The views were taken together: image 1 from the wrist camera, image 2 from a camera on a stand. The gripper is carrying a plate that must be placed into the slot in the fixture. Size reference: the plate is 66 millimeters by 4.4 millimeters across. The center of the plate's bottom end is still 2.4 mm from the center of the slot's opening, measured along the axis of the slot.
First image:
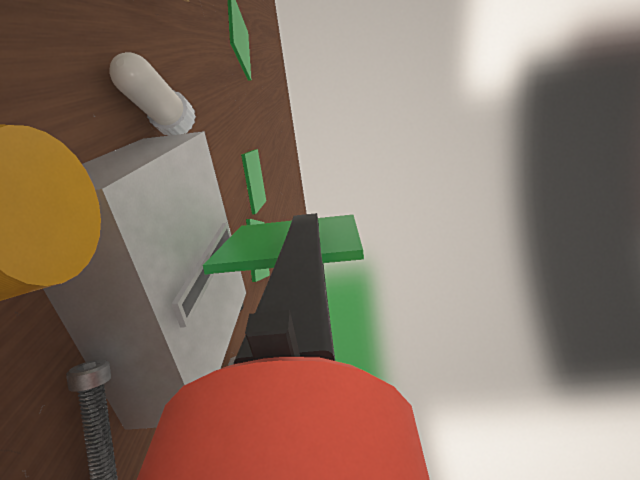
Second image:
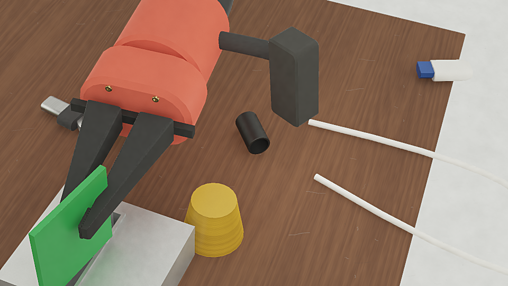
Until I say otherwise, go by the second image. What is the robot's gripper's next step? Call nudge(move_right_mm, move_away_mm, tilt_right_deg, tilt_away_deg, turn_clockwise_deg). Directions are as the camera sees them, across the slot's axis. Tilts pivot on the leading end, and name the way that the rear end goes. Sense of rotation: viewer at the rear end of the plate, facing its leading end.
nudge(11.0, 15.5, 0, 0, -10)
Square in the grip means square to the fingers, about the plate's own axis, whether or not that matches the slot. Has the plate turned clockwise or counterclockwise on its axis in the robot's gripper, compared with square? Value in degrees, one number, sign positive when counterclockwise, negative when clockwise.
-16
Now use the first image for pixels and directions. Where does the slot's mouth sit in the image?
[210, 265]
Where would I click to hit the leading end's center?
[225, 246]
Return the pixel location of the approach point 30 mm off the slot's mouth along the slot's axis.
[273, 259]
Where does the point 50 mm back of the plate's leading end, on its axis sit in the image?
[321, 236]
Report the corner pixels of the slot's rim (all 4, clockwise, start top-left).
[227, 228], [229, 238], [186, 318], [181, 304]
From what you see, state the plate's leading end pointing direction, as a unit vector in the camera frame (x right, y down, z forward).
[-0.99, 0.10, 0.06]
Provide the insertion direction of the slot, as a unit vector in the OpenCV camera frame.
[-0.99, 0.10, 0.06]
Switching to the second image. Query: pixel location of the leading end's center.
[78, 267]
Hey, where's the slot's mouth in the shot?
[93, 248]
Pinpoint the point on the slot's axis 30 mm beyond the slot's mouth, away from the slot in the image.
[89, 220]
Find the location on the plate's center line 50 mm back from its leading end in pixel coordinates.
[71, 218]
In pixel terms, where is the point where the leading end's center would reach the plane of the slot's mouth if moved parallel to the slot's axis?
[78, 269]
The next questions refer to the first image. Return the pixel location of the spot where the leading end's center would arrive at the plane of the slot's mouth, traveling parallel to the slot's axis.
[221, 246]
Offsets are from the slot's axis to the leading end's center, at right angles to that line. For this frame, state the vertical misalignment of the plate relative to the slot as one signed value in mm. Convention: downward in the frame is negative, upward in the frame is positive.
+8.7 mm
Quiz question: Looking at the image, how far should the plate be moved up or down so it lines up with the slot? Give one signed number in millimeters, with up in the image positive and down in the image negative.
-8.7 mm
